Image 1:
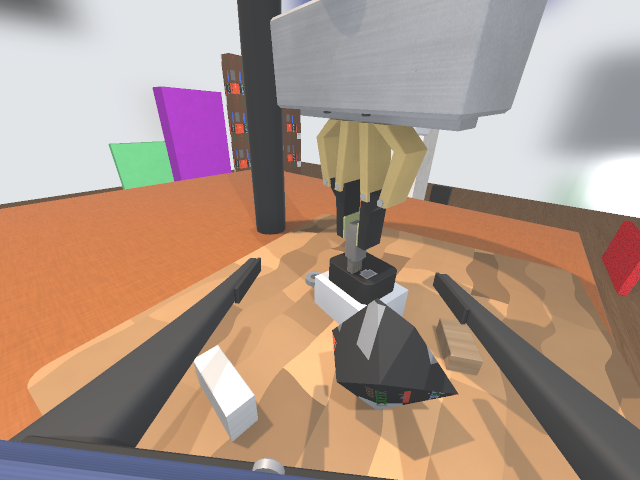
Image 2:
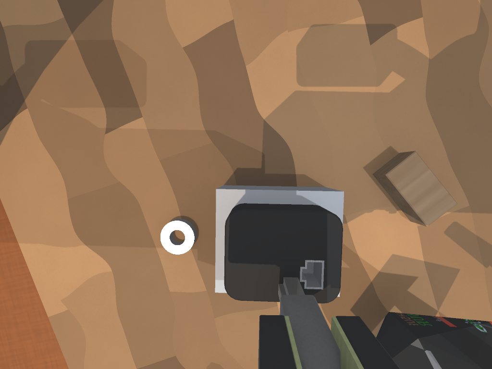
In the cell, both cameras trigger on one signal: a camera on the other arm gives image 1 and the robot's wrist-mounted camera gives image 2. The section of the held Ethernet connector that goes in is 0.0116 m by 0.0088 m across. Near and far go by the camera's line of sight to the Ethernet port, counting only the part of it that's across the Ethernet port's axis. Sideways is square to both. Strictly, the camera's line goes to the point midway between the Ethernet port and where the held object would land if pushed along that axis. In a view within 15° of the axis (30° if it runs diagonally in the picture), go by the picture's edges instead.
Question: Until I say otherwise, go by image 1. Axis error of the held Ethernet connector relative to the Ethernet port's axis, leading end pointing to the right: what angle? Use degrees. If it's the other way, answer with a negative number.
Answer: +1
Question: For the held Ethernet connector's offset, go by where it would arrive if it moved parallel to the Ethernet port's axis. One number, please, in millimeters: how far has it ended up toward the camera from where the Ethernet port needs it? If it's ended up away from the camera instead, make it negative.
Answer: -2.0 mm
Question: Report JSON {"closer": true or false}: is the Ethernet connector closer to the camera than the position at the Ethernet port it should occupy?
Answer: {"closer": false}
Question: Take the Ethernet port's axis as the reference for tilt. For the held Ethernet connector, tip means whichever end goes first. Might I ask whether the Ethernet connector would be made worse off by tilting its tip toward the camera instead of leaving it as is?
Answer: No
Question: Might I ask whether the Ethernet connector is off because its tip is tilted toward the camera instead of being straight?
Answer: No
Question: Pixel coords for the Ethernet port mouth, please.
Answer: [368, 274]
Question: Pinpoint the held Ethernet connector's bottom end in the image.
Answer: [354, 270]
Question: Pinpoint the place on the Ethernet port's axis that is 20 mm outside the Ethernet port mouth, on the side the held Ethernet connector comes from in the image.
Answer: [371, 254]
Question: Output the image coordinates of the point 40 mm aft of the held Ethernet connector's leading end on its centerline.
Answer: [357, 231]
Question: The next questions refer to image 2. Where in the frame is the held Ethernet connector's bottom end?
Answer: [290, 288]
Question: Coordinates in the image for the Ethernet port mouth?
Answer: [314, 274]
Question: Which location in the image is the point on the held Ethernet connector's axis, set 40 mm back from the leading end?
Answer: [314, 364]
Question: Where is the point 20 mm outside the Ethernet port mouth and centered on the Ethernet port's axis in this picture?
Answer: [327, 297]
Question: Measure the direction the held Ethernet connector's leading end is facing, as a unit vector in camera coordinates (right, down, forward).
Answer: [0.00, -0.14, 0.99]
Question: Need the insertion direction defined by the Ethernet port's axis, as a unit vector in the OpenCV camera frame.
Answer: [0.03, -0.06, 1.00]
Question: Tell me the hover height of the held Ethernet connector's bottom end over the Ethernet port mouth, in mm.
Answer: 0.7 mm
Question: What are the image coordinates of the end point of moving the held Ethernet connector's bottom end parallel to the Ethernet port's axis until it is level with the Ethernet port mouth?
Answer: [289, 287]
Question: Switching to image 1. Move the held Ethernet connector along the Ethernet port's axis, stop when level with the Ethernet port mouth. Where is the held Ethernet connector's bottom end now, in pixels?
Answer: [354, 270]
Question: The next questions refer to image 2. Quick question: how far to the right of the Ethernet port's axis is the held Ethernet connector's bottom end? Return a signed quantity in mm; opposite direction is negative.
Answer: -12.9
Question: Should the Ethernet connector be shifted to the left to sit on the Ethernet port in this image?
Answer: No
